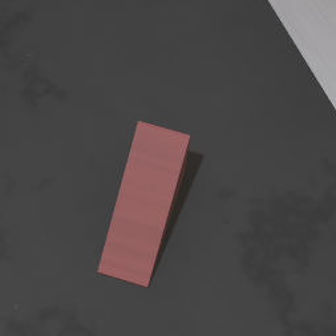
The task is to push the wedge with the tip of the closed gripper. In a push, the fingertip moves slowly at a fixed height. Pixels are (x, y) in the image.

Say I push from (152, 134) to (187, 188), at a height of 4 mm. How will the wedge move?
It slides, and turns clockwise by about 30° (seen from above).
